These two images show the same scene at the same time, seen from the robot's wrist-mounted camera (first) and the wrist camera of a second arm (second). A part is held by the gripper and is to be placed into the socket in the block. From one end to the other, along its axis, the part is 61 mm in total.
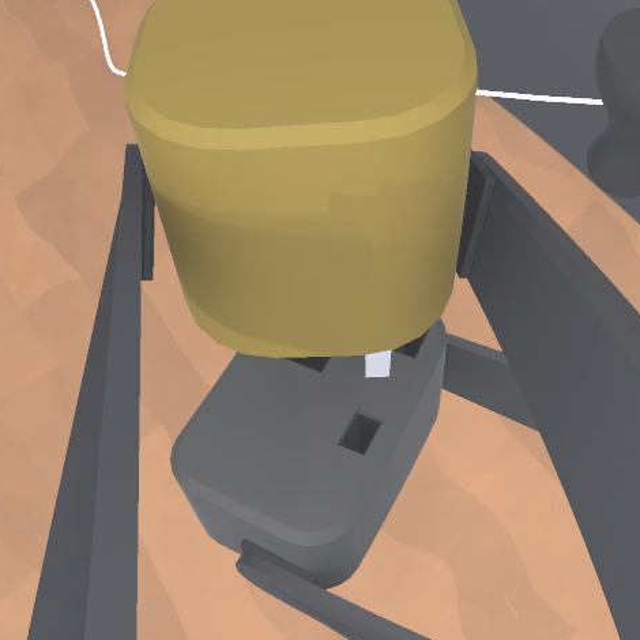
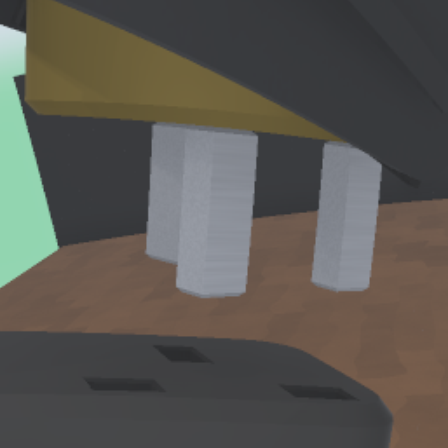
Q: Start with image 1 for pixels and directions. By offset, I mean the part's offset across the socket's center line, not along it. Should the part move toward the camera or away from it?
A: toward
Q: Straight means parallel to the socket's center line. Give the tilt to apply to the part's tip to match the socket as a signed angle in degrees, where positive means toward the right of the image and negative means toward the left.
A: +3°
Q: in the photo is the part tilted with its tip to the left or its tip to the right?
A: left
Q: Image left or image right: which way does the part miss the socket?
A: Image left
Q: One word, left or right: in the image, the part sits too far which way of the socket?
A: left
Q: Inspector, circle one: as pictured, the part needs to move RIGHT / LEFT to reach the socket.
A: Right
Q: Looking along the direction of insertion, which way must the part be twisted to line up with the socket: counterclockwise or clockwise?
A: clockwise
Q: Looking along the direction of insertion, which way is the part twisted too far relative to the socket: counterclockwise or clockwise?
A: counterclockwise
